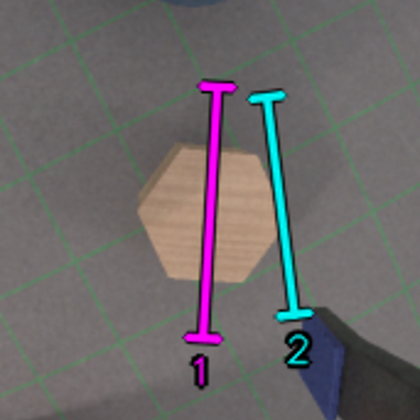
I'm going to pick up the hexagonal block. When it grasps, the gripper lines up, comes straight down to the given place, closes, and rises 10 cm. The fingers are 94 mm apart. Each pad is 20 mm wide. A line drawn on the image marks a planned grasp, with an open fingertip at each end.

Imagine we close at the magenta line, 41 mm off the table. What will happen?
The fingers miss it, and close on air.
